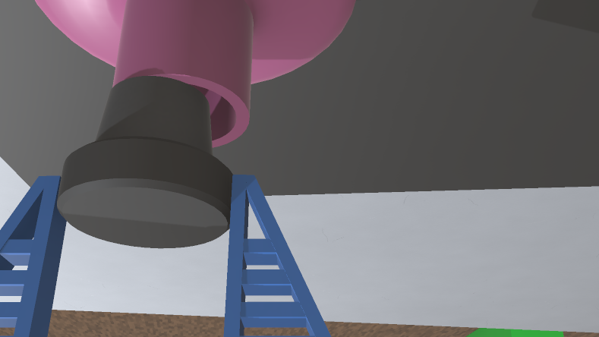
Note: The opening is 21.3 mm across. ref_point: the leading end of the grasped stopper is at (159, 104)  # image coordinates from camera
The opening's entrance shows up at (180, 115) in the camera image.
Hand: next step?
Shift the grasped stopper 4.0 mm right and 3.5 mm away from the camera. Then guide it straight in.
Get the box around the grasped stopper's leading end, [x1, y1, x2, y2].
[108, 75, 209, 129]
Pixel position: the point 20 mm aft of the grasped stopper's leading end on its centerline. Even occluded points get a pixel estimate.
(148, 203)
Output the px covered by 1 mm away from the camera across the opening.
2.8
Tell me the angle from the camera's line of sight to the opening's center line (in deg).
58°
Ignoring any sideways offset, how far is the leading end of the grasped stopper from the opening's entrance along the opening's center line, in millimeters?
0.4 mm
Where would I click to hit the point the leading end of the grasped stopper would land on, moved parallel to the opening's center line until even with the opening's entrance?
(159, 102)
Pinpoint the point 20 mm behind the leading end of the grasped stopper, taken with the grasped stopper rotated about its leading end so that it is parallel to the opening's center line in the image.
(148, 202)
